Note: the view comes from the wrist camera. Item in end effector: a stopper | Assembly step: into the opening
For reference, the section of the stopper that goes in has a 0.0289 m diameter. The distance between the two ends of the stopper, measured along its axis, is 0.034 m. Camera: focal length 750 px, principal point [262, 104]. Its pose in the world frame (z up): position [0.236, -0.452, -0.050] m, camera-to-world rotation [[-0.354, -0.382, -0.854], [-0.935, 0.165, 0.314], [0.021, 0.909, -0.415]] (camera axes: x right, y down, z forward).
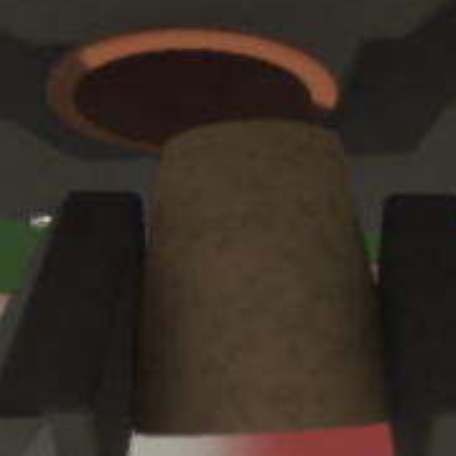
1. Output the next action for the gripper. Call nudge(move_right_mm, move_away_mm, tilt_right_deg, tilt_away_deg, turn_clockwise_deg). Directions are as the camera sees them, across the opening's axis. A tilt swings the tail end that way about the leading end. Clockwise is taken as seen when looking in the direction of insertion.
nudge(-7.4, -8.7, -2, -4, 0)
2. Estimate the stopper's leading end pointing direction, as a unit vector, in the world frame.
[0.07, 0.00, -1.00]
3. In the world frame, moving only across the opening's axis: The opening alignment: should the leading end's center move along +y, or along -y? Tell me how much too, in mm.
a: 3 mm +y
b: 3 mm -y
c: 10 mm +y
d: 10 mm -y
a
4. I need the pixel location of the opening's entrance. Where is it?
[194, 105]
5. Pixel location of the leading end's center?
[251, 149]
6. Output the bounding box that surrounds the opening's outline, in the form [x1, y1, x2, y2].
[72, 48, 311, 148]
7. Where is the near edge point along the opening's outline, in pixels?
[189, 48]
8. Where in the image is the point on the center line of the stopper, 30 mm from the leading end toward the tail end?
[263, 389]
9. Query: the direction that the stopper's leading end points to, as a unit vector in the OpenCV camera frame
[-0.05, -0.93, 0.35]
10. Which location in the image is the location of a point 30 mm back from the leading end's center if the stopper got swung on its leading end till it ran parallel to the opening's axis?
[255, 389]
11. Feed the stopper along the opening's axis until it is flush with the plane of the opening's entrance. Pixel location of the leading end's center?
[251, 132]
